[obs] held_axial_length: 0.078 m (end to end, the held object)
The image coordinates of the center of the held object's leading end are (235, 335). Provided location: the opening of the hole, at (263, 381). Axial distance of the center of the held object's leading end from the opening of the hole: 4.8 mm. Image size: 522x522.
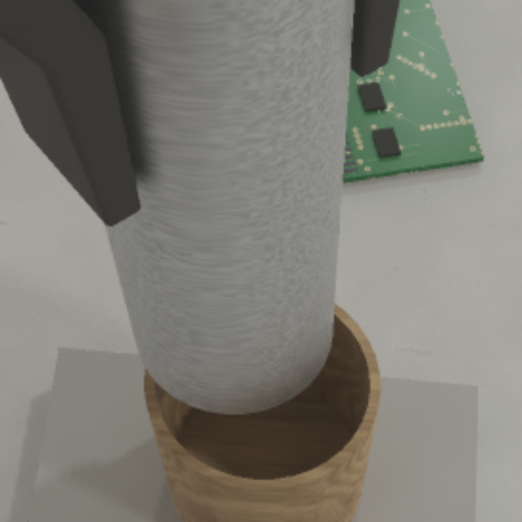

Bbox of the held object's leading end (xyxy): [149, 265, 319, 409]
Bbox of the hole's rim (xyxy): [154, 289, 369, 479]
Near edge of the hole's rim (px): (270, 479)
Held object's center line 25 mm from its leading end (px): (225, 231)
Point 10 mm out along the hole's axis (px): (262, 349)
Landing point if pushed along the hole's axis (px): (236, 350)
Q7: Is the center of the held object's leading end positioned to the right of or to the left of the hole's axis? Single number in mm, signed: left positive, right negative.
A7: 4
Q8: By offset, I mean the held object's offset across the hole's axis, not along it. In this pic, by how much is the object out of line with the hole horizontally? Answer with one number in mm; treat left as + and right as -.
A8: +4 mm
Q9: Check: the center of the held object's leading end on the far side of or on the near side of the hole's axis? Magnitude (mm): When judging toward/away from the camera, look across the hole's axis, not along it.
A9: 6 mm to the far side
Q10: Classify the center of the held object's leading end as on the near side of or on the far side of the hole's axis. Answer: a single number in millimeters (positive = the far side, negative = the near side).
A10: 6
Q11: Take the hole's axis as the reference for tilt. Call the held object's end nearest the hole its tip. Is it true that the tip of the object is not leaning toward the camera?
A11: No
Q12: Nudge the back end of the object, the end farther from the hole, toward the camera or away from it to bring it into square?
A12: Toward the camera
